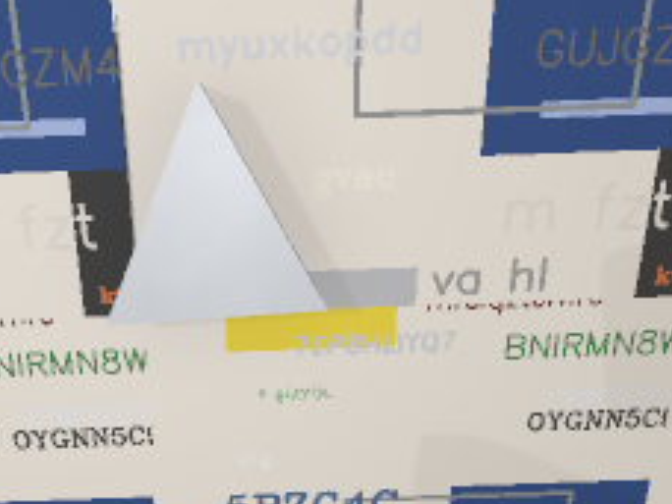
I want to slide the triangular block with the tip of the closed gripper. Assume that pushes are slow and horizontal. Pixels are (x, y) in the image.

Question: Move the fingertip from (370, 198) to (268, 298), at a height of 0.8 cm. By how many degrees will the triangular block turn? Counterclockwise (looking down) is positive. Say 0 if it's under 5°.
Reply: -46
